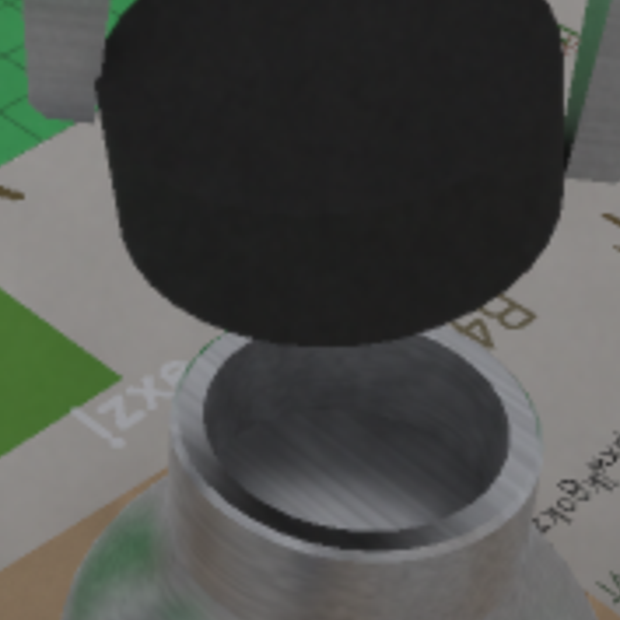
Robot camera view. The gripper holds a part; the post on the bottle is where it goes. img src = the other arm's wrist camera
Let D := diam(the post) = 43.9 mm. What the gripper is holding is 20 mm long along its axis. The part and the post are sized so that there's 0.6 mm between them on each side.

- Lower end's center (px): (335, 191)
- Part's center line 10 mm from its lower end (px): (329, 125)
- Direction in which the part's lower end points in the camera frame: [0.22, 0.73, 0.65]
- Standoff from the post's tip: 31.0 mm
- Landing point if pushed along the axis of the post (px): (317, 388)

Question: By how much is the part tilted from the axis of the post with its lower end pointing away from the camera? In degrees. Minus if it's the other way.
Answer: 4

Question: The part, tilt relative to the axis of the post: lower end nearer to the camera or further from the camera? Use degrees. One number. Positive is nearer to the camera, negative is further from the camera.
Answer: -4

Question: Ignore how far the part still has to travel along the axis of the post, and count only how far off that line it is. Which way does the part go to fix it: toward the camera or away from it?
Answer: Toward the camera, 4.6 mm.

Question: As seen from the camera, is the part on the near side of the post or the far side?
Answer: far
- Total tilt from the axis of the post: 9°
